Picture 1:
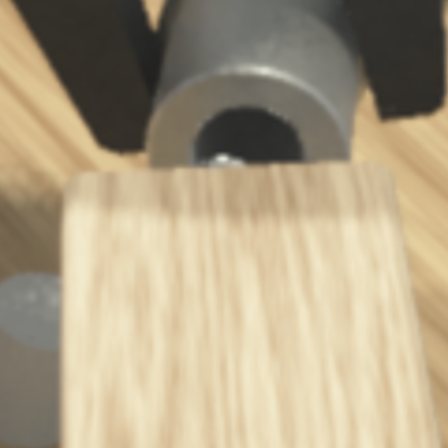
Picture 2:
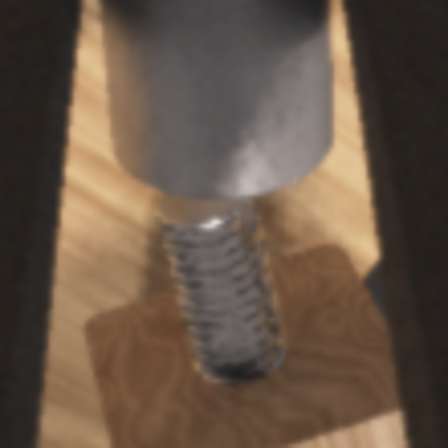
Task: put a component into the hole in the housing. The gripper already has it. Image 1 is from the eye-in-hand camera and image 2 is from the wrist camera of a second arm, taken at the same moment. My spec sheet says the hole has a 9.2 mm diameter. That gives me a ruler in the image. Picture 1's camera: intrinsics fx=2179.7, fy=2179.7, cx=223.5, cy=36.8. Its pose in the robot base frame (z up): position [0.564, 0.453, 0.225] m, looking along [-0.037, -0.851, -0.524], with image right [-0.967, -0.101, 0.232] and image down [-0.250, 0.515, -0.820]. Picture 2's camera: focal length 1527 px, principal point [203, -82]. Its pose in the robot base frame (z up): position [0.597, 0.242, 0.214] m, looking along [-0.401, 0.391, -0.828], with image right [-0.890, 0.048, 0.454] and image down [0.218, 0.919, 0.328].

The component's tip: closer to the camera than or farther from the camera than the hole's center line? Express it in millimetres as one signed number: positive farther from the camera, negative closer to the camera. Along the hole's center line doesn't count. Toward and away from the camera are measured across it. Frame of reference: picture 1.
1

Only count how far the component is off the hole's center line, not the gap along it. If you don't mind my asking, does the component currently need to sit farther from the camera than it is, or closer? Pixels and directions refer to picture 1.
closer

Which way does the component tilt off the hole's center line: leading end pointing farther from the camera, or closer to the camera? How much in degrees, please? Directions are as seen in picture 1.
farther, 4 degrees

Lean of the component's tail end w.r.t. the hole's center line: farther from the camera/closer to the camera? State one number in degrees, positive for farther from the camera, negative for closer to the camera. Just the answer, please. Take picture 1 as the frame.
-4

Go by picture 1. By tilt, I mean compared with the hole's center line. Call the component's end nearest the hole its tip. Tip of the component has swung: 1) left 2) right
1
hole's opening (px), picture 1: [248, 156]
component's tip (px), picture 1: [221, 197]
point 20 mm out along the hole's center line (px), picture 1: [224, 303]
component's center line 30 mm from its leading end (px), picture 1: [241, 425]
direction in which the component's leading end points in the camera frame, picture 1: [-0.05, -0.46, 0.89]
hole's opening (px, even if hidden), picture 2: [223, 141]
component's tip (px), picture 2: [203, 195]
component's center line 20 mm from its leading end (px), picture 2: [252, 400]
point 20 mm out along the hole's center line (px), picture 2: [235, 353]
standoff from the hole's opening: 5 mm
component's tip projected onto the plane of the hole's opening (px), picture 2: [199, 140]
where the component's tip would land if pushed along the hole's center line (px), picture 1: [227, 163]
